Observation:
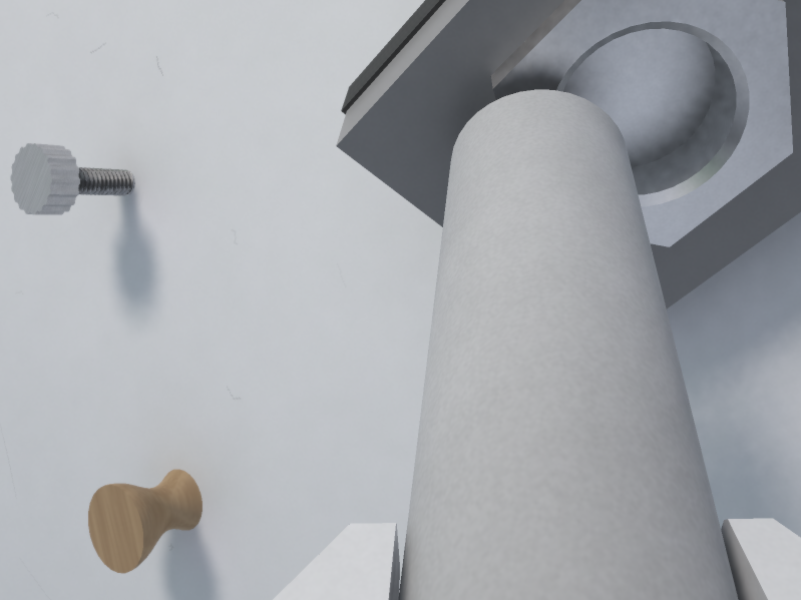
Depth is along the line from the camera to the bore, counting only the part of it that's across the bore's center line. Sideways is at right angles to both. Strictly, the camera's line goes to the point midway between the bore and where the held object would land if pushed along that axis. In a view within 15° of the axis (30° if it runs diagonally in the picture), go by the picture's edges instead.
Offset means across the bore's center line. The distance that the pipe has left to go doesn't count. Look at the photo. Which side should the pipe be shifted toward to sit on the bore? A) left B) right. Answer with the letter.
B
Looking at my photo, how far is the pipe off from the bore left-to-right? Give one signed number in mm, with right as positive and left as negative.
-24.5 mm
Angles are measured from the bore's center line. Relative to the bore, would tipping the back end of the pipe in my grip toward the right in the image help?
Yes
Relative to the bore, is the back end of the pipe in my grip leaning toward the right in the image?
No
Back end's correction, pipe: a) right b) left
a
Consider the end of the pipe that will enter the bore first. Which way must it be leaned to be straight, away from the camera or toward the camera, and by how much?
Away from the camera, 4°
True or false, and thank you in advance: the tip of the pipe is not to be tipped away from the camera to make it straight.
False
